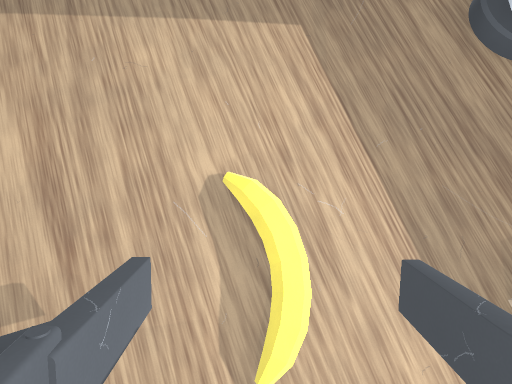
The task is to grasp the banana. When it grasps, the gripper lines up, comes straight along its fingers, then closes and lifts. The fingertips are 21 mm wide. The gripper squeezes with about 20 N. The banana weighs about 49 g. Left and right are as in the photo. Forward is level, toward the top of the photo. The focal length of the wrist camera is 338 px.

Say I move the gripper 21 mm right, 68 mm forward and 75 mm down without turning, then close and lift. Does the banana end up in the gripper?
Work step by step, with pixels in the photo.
Open fingertips: [224, 183] and [369, 184]
Their height above the table: 33 mm
Way in: clear.
Between the pads: nothing. They close 8 mm short of it.
Answer: No
